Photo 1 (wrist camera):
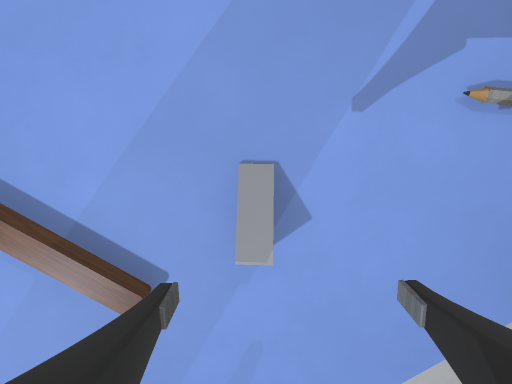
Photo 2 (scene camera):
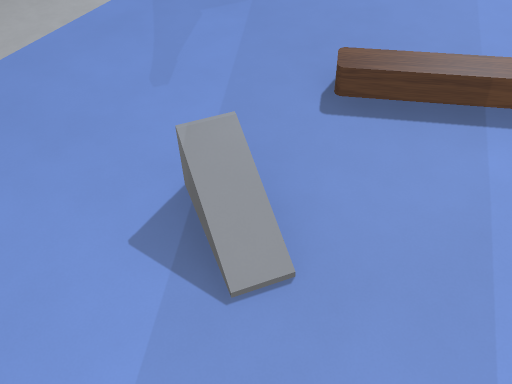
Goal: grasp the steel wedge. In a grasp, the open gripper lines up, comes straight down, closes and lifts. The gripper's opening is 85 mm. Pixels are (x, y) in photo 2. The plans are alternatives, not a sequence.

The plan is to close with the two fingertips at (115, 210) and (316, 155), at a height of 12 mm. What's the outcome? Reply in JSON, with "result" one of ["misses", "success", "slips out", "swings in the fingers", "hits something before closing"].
{"result": "success"}

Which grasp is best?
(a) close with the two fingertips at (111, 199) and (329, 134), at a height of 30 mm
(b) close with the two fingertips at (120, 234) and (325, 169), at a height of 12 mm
(b)

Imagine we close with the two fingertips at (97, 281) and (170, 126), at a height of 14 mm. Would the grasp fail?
Yes.
